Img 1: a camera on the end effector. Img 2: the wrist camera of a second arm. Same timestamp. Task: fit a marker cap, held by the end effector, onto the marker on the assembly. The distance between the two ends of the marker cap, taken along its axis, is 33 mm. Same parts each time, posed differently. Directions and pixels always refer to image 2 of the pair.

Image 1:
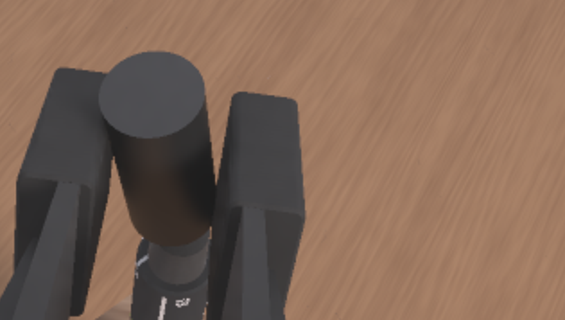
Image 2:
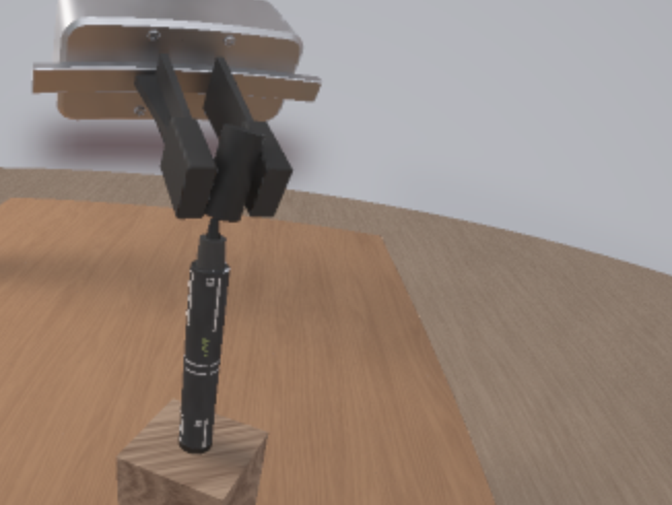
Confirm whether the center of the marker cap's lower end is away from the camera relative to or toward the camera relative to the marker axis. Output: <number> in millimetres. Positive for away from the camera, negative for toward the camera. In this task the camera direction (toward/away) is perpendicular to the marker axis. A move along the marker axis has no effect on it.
0.8

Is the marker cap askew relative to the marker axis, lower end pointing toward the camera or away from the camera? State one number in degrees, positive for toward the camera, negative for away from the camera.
3

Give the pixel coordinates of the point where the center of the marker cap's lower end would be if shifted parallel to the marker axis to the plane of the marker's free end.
(220, 219)

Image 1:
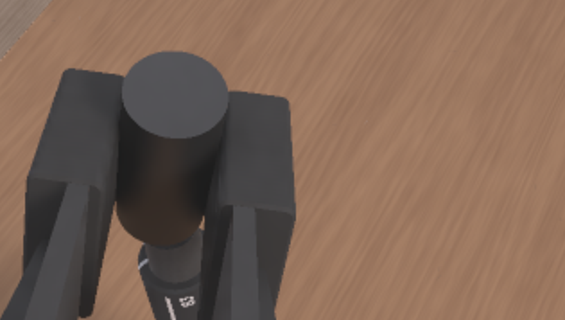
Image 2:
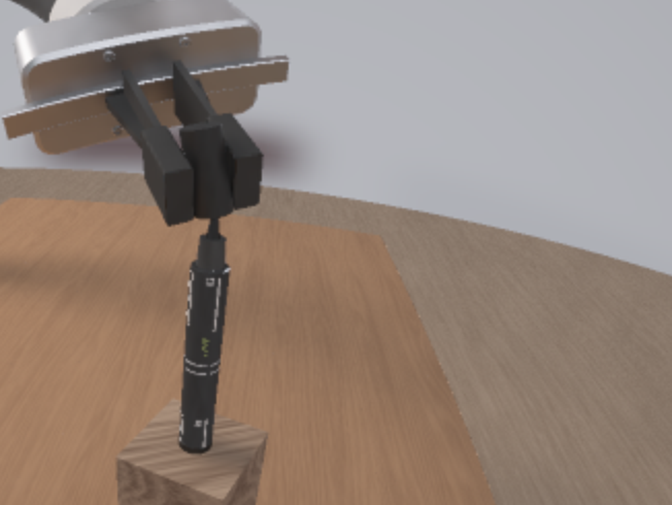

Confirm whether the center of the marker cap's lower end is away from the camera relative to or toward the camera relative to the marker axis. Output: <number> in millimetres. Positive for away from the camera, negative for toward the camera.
1.8

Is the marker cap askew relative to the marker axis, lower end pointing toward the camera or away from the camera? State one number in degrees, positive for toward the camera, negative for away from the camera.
-2

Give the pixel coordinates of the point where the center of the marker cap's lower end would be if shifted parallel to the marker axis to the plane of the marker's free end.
(213, 217)

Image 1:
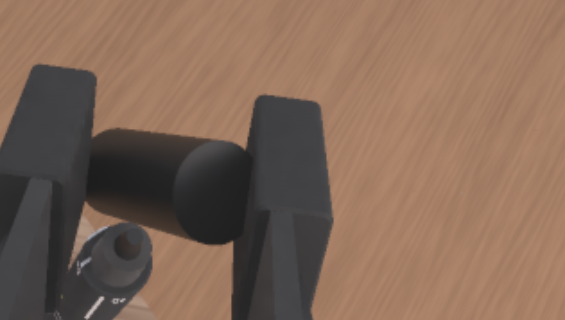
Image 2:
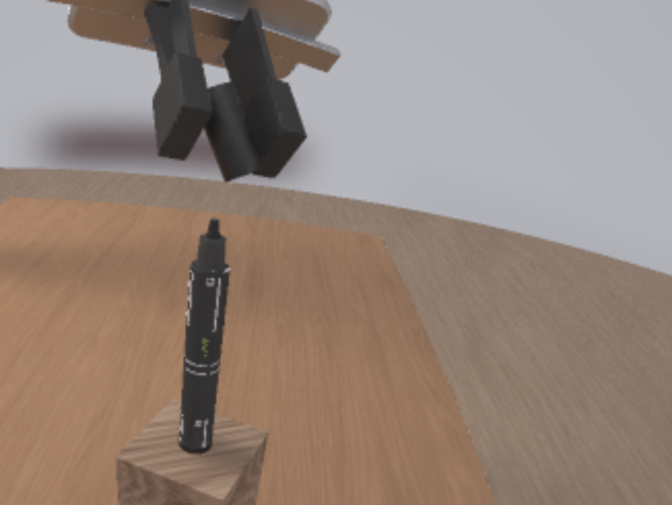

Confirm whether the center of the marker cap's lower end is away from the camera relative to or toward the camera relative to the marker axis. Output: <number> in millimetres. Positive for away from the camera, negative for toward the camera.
-1.7

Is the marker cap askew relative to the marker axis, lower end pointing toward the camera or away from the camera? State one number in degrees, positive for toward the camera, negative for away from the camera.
11

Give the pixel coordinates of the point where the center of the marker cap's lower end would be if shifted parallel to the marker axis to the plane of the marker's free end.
(239, 223)

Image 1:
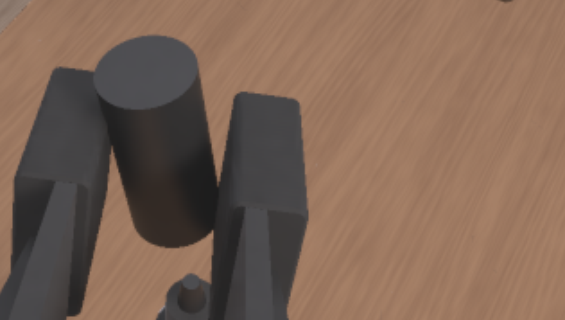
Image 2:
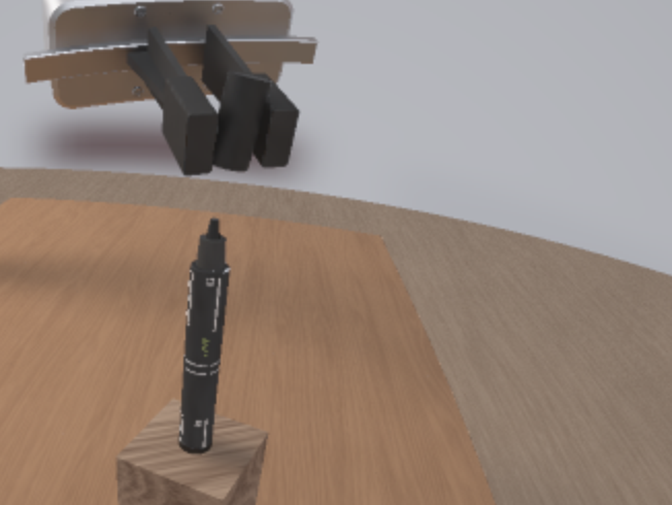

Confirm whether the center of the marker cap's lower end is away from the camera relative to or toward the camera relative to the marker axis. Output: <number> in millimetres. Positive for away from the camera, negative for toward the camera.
-0.4

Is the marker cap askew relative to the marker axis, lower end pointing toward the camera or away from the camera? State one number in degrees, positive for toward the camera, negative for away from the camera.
-1

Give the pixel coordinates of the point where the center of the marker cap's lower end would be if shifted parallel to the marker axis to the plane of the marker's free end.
(221, 220)

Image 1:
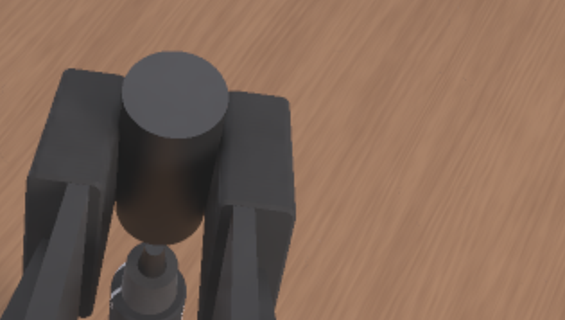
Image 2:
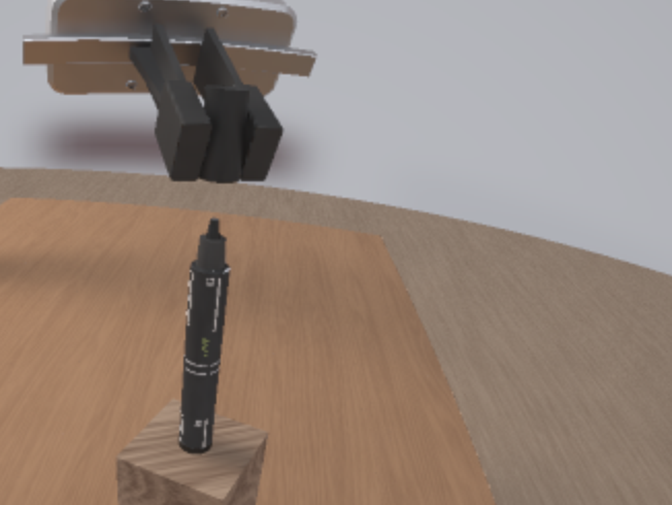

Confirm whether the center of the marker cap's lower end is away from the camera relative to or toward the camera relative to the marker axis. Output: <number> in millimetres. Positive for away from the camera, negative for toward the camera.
0.0

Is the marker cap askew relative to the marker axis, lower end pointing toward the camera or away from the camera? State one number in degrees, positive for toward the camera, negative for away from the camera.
0

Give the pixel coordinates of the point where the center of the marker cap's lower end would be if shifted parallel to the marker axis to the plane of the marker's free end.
(214, 219)
